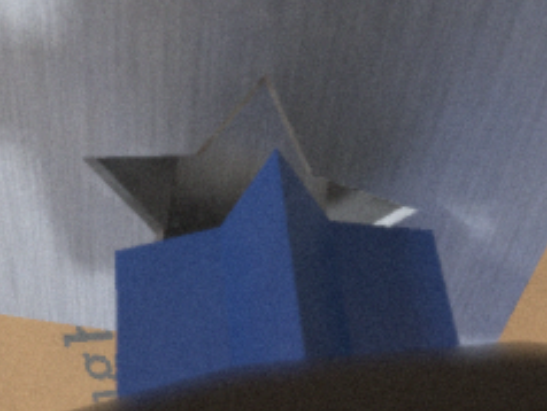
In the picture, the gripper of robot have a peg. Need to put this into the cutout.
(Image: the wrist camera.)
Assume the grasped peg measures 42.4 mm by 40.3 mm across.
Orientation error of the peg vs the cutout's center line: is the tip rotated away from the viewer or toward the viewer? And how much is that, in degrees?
toward, 2 degrees
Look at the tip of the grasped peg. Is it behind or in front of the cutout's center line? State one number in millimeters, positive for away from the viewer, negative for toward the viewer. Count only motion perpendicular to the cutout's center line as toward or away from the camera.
-0.9
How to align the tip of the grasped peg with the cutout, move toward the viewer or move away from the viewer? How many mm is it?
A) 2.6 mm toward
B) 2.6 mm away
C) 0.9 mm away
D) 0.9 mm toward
C
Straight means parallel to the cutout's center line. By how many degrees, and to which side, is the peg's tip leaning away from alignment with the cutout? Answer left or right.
10 degrees, left
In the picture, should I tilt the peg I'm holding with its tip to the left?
No
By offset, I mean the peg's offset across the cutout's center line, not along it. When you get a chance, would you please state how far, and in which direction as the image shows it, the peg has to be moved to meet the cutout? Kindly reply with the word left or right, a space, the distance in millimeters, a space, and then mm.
left 4.8 mm
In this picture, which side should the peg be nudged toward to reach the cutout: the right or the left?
It should be nudged toward the left.
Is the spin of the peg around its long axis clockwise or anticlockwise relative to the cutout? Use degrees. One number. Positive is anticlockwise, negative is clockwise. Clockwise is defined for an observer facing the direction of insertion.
7
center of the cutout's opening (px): (245,226)
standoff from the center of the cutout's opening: 9.1 mm
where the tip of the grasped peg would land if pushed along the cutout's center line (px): (278,226)
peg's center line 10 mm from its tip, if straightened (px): (267,324)
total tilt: 10 degrees
